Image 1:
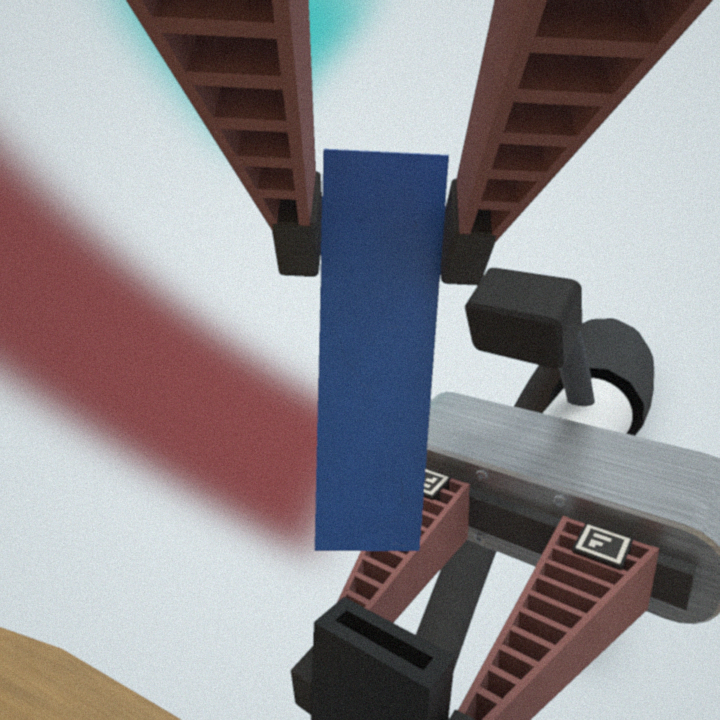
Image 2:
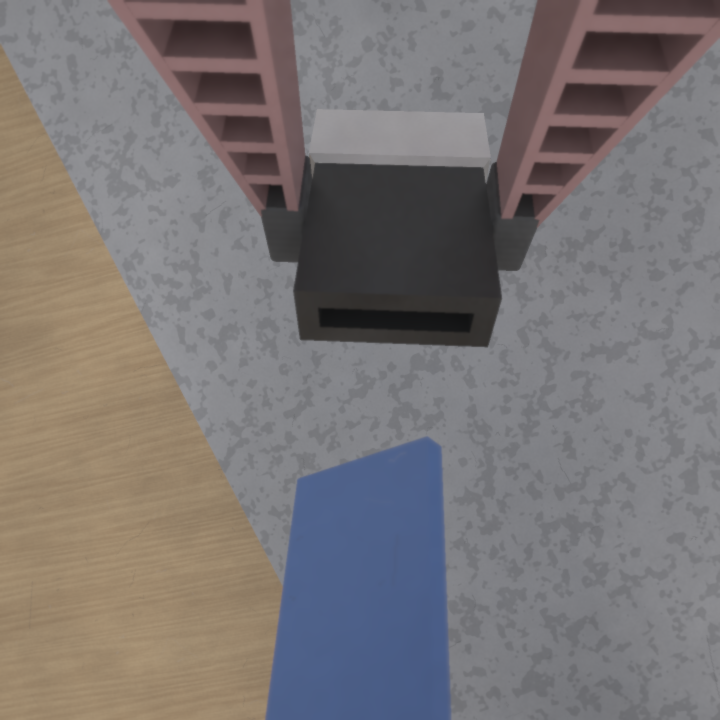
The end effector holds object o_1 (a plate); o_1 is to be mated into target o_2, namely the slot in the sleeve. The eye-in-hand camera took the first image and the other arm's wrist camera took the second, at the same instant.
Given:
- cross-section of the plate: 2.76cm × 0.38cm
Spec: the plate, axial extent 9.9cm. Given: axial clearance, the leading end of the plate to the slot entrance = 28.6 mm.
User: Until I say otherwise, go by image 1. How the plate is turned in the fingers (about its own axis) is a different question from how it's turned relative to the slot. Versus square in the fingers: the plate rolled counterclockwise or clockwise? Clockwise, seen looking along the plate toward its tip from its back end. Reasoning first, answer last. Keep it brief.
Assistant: Across its tip, its midline runs from [314, 547] to [418, 547]
Square in the fingers, that would run from [314, 545] to [418, 549]
So it's rolled about 4° counterclockwise
Final answer: Counterclockwise
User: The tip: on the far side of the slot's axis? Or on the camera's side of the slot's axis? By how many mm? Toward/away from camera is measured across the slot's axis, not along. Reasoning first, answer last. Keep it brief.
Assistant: Image 1: tip at [366, 547], slot at [382, 638]
Image 2: tip at [364, 462], slot at [395, 320]
Let g be the gap along the axis, d the offset away from image 1's camera, and s the offset to the right in image 1
s ≈ -5.8 mm
In image 1 it looks 21.1 mm out along the axis: 0.76 g + 0.65 d + 0.01 s = 21.1
In image 2 it looks 23.7 mm out along the axis: 0.75 g - 0.57 d - 0.33 s = 23.7
Solving: g = 28.5 mm, d = -0.7 mm
Final answer: 0.7 mm to the camera's side
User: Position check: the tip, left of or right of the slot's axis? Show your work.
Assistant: Tip at [366, 547], slot at [382, 638]
Gap along the axis ≈ 28.6 mm
Pushed straight in, it lands at [361, 638]
Its miss has a component of 20.7 px left
Scale that way ≈ 3.6 px/mm
Offset = 20.7 / 3.6 = 5.8 mm
Final answer: Left
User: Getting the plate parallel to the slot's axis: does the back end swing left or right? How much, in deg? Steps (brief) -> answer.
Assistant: Tip at [366, 547]
50 mm back along its center line: [375, 365]
If it were straight, that would be at [377, 365]
The difference has a component of 1.6 px left
At about 4.12 px/mm, that's 1.6 / 4.12 = 0.4 mm
Its back end leans asin(0.4 / 50) = 0° that way
Final answer: 0 degrees
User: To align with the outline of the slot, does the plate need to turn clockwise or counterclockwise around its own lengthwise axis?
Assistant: Clockwise
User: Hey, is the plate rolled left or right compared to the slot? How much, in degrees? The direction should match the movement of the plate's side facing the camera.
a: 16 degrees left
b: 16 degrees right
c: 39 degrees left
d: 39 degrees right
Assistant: d
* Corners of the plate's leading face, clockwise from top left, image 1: [314, 543], [417, 543], [419, 551], [314, 551]
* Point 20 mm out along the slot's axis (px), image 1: [386, 575]
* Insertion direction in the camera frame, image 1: [-0.05, 0.97, 0.25]
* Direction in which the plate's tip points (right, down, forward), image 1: [-0.04, 0.97, 0.25]
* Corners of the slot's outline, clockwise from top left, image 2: [317, 307], [474, 313], [469, 332], [319, 327]
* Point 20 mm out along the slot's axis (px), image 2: [393, 408]
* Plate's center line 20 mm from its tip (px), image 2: [357, 588]
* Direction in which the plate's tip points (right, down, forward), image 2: [0.06, -0.80, 0.60]
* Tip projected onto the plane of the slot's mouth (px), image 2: [371, 331]
